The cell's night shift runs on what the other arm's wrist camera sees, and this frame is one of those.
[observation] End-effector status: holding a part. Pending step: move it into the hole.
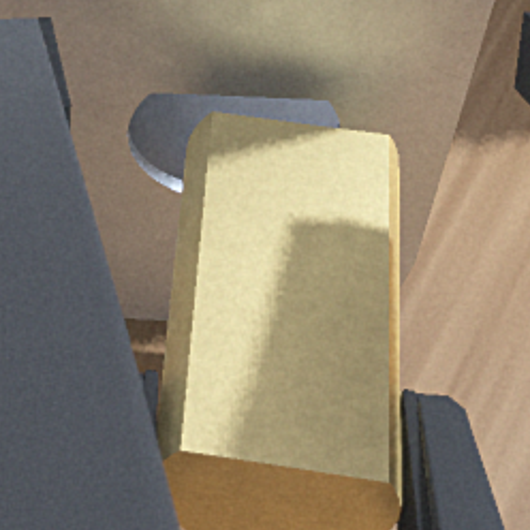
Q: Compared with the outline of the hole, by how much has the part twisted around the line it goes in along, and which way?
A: Clockwise, 2°.
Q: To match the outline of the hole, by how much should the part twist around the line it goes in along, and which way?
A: Anticlockwise, 2°.
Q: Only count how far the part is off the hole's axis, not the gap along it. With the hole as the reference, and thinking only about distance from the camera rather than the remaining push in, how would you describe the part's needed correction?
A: Further from the camera
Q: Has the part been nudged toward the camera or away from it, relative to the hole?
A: Toward it
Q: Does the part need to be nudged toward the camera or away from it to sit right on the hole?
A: Away from it
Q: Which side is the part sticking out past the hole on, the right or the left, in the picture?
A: right
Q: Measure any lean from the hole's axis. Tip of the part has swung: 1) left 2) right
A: 2
